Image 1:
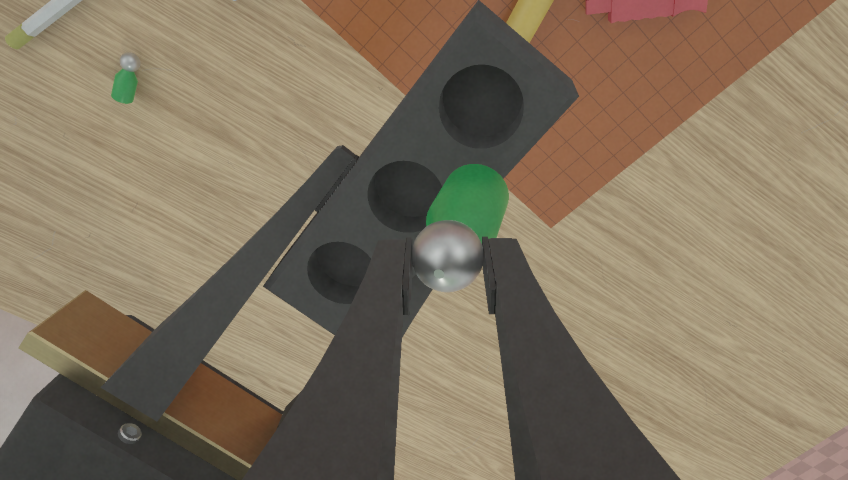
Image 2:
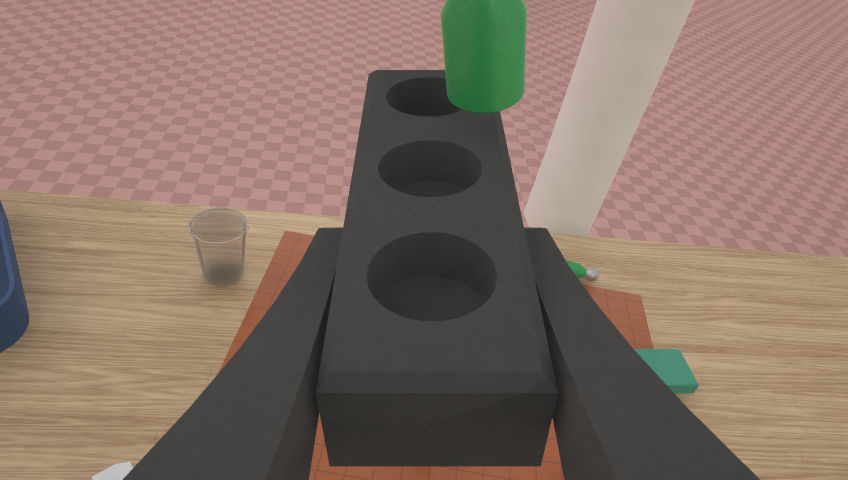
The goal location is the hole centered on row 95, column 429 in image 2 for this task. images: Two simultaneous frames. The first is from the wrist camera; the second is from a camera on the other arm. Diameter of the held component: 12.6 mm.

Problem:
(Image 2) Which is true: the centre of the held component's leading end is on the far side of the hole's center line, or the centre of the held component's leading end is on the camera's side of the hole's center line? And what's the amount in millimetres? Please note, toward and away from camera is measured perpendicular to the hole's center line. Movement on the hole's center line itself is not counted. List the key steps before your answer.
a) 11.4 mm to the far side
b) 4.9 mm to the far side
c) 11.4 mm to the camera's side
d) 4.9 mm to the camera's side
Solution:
Image 2: leading end at [485, 93], hole at [429, 95]
Image 1: leading end at [476, 194], hole at [480, 107]
Let g be the gap along the axis, d the offset away from image 2's camera, and s the offset to the right in image 2
s ≈ 9.8 mm
In image 2 it looks 0.4 mm out along the axis: 0.9 g + 0.44 d - 0.02 s = 0.4
In image 1 it looks 16.1 mm out along the axis: 0.25 g - 0.8 d + 0.55 s = 16.1
Solving: g = 6.3 mm, d = -11.4 mm
=> c

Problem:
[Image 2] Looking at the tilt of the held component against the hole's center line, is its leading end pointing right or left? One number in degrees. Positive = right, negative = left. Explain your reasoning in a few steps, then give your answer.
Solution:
Leading end at [485, 93]
10 mm back along its center line: [484, 35]
If it were straight, that would be at [490, 33]
The difference has a component of 6.1 px left
At about 6.56 px/mm, that's 6.1 / 6.56 = 0.9 mm
Its rear end leans asin(0.9 / 10) = 5° that way, so its leading end points right
=> 5

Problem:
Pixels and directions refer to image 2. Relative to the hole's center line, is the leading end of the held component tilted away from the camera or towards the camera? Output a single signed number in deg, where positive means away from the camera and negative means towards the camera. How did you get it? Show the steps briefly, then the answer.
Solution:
If it were straight, the held component would be seen about 64° from end-on
It's seen about 58° from end-on
Its rear end leans 64 - 58 = 6° towards the camera, so its leading end points away from the camera
=> 6

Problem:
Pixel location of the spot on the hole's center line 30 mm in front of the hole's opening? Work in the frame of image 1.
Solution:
[472, 161]

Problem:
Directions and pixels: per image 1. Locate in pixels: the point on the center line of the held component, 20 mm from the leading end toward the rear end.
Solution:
[454, 241]

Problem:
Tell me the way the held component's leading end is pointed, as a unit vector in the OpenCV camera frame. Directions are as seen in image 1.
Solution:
[0.26, -0.45, 0.85]

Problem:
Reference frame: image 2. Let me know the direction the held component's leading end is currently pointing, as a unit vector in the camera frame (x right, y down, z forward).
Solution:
[0.10, 0.70, 0.71]

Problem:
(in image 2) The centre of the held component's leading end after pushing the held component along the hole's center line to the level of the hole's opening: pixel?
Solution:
[483, 127]

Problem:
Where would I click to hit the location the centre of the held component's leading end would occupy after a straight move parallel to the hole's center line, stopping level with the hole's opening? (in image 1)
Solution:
[477, 182]

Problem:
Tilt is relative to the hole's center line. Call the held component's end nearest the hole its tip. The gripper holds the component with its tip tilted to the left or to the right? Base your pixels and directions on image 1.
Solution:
The tip is tilted to the right.

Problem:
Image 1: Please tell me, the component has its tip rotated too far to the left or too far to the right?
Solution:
Too far to the right.

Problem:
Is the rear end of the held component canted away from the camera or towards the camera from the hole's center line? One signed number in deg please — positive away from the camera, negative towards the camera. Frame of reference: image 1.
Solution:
2

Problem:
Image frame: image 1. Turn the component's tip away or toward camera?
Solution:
away
